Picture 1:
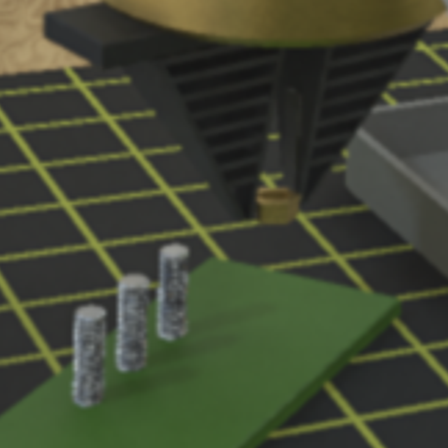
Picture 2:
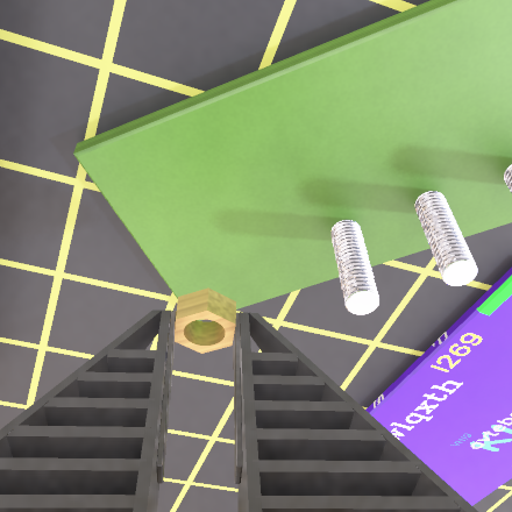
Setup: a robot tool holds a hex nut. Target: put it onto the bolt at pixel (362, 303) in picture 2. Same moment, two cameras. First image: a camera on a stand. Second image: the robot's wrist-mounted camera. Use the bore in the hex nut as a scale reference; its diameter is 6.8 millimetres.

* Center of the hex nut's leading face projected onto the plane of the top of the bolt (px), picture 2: (206, 307)
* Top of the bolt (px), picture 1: (174, 250)
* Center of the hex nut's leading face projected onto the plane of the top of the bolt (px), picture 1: (273, 218)
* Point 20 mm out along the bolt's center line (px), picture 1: (177, 163)
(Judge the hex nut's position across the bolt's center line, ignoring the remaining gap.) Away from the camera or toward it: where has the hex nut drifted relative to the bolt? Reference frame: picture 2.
Toward it
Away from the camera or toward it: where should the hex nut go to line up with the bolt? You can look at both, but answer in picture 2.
Away from it
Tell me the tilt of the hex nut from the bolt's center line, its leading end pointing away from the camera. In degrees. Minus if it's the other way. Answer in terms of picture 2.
-2.1
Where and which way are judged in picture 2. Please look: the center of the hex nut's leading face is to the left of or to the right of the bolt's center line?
Left
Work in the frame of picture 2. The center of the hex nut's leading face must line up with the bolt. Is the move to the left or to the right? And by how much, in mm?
Right, 26 mm
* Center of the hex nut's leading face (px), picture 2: (206, 308)
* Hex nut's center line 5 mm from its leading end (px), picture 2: (204, 332)
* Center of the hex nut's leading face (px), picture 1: (273, 217)
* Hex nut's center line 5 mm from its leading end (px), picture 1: (274, 195)
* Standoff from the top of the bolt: 0 mm
